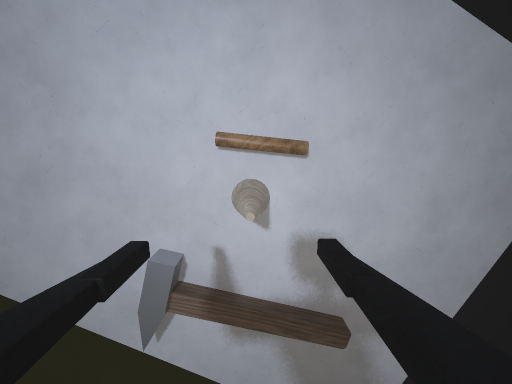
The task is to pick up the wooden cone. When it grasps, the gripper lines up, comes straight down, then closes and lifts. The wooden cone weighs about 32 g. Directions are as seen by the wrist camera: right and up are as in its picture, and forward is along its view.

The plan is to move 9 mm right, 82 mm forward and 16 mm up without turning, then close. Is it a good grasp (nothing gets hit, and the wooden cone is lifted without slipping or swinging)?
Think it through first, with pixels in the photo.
Open fingertips: (203, 208) and (301, 207)
Their height above the table: 47 mm
Way in: clear.
The fingers overlap it by 33 mm from their tips.
Width at the pads: 22 mm
Once gripped, the pads press on it about 15° from head-on.
Weight: about 32 g
Center of mass: (250, 202), 1 mm horizontally from the middle of where it's gripped
The pads can hold that.
Answer: Yes.

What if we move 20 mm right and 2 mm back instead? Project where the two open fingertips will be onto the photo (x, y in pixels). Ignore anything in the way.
(183, 250) and (353, 248)

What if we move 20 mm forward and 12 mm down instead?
(165, 259) and (308, 256)

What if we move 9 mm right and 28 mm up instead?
(165, 199) and (332, 197)

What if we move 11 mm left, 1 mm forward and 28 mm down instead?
(131, 297) and (297, 294)

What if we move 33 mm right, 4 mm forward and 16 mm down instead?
(209, 275) and (370, 272)

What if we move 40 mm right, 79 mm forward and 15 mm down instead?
(234, 241) and (333, 240)

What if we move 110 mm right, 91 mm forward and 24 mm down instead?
(304, 247) and (396, 245)

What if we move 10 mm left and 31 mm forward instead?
(158, 237) and (290, 235)
